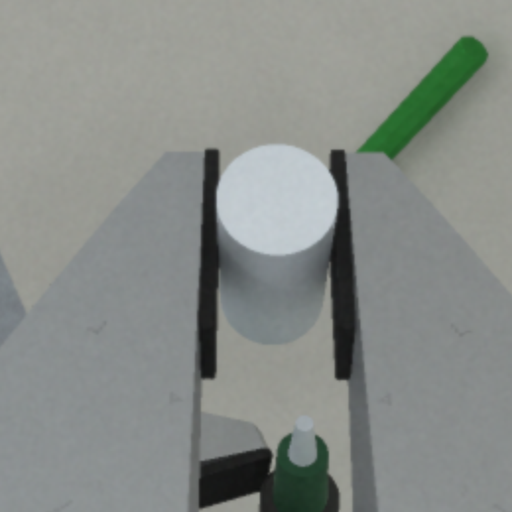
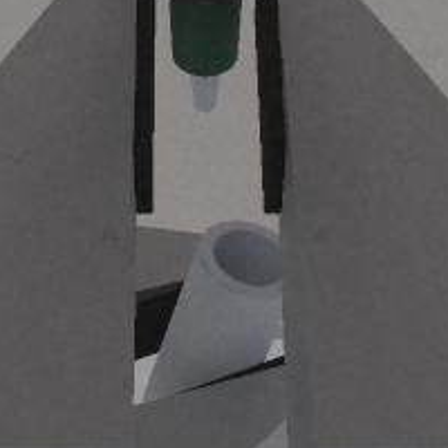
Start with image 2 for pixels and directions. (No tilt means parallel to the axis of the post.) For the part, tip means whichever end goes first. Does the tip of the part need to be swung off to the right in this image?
No.
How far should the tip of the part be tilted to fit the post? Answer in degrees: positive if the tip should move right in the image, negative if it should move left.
-15°
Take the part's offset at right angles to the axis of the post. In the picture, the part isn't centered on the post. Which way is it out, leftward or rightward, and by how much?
Rightward, 5 mm
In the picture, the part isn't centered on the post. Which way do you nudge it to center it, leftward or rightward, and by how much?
Leftward, 5 mm
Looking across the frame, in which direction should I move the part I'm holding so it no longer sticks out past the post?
To the left.
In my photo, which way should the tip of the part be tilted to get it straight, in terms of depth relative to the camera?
Toward the camera
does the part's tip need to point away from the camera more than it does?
no
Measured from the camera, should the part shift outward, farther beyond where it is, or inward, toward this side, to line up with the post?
Outward
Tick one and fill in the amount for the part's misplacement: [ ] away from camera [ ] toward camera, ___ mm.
Toward camera, 3 mm
